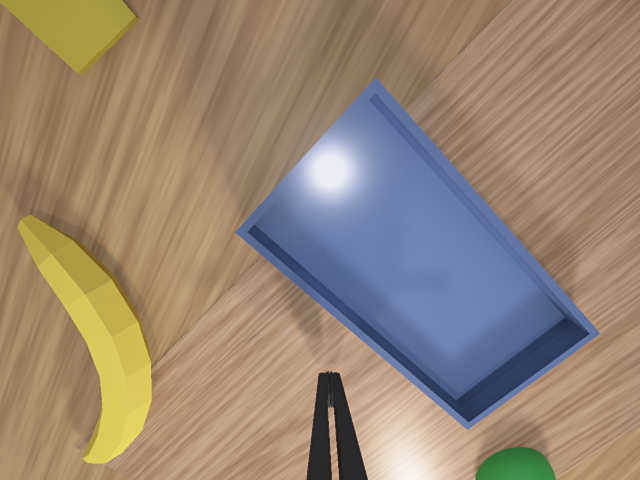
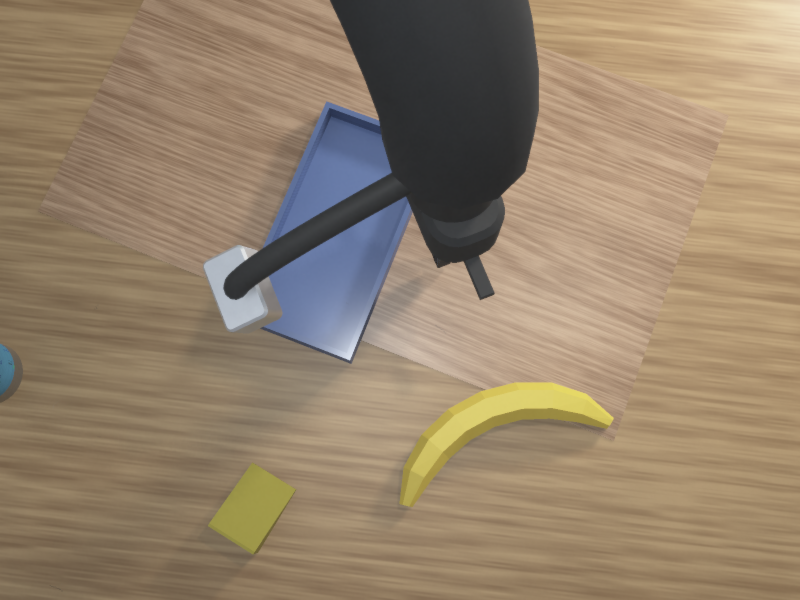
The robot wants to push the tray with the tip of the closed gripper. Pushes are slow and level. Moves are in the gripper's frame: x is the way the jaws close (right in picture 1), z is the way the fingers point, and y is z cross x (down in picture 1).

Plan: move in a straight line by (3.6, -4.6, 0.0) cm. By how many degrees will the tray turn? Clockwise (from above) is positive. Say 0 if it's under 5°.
0
